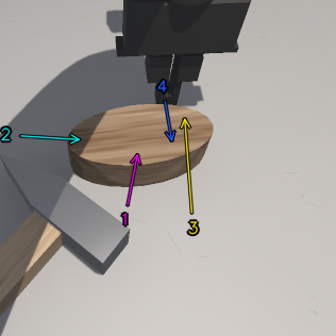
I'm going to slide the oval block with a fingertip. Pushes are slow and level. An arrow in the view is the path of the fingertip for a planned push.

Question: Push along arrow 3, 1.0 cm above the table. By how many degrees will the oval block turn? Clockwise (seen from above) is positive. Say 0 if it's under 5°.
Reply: -44
